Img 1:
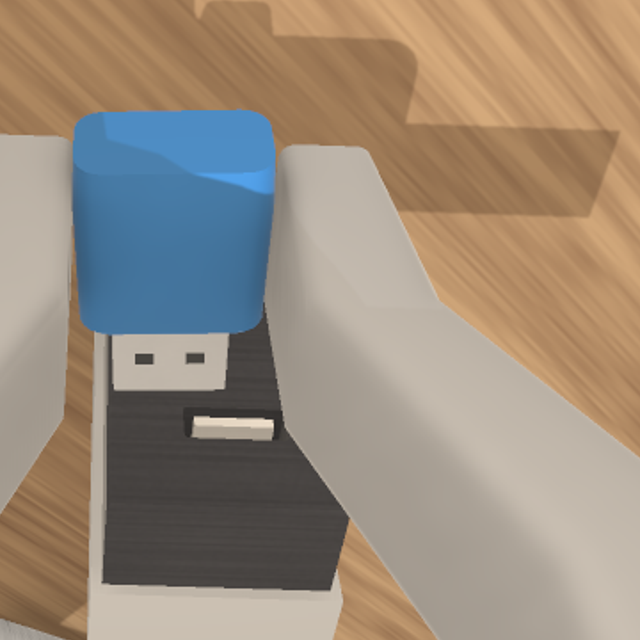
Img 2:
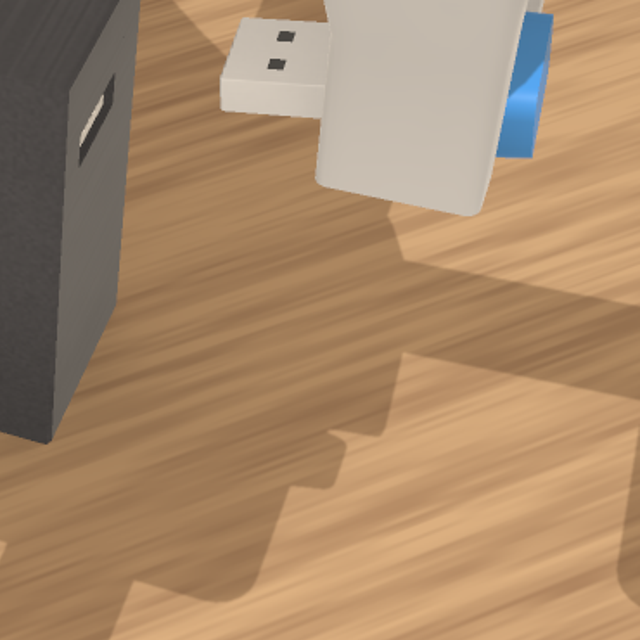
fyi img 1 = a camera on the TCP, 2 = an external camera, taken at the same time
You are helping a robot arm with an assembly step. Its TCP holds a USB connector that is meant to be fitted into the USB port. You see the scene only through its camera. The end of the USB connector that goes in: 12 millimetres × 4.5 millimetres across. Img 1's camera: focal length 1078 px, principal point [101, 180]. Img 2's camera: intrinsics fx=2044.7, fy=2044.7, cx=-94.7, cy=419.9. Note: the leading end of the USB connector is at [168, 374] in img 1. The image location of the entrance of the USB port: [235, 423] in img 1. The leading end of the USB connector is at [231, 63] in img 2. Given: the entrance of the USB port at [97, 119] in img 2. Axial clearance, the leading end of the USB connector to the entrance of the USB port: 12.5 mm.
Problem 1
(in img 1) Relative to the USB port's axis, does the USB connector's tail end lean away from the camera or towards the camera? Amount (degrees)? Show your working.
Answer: If it were straight, the USB connector would be seen about 45° from end-on
It's seen about 37° from end-on
Its tail end leans 45 - 37 = 8° towards the camera, so its tip points away from the camera
Final answer: towards, 8°

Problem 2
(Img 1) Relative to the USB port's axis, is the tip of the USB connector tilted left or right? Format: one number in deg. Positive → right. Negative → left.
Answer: 2

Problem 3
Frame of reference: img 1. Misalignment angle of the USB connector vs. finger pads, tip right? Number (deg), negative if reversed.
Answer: 4

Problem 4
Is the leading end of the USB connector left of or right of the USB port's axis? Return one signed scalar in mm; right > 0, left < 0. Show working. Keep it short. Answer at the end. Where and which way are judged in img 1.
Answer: Tip at [168, 374], USB port at [235, 423]
Gap along the axis ≈ 12.5 mm
Pushed straight in, it lands at [160, 451]
Its miss has a component of 70.3 px left
Scale that way ≈ 8.55 px/mm
Offset = 70.3 / 8.55 = 8.2 mm
Final answer: -8.2

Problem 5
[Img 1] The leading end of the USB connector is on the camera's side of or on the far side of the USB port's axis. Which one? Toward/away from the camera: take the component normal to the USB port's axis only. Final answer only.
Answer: camera's side

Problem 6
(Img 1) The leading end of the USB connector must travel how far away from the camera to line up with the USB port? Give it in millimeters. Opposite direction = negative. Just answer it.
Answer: 6.1
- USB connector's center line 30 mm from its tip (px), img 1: [172, 171]
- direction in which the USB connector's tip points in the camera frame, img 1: [0.03, 0.73, 0.68]
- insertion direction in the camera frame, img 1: [-0.04, 0.82, 0.57]
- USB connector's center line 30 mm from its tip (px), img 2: [507, 83]
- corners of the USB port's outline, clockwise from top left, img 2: [115, 70], [112, 104], [78, 169], [80, 135]
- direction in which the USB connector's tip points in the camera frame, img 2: [-0.94, -0.13, 0.32]
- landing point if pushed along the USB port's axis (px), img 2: [124, 39]
